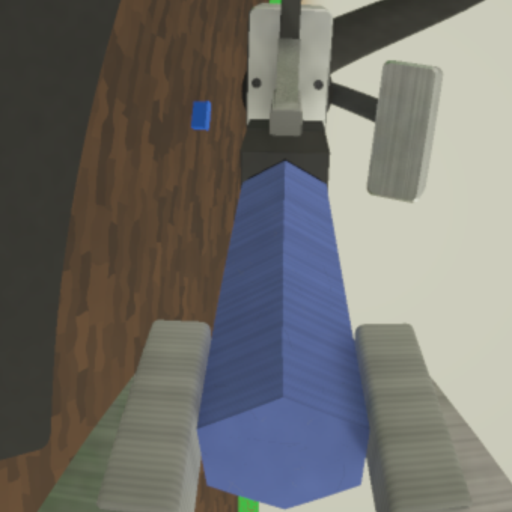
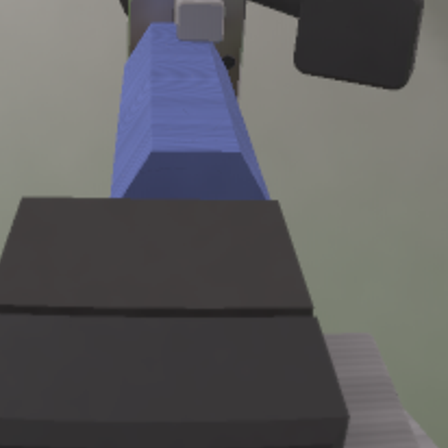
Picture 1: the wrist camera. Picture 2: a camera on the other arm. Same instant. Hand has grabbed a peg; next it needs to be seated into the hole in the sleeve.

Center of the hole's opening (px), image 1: [284, 198]
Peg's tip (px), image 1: [284, 205]
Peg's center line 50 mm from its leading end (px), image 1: [282, 318]
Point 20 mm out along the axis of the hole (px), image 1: [283, 227]
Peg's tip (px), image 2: [193, 219]
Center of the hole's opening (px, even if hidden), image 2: [149, 293]
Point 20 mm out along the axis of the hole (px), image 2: [149, 219]
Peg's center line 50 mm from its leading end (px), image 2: [180, 109]
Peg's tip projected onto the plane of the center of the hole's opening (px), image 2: [201, 293]
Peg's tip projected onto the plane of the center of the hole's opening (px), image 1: [284, 178]
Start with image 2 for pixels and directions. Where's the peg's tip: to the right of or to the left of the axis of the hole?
Right
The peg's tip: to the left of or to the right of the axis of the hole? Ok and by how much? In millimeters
Right, 6.6 mm
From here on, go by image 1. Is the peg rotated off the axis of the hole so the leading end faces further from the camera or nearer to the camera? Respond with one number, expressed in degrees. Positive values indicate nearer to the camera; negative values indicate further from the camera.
1
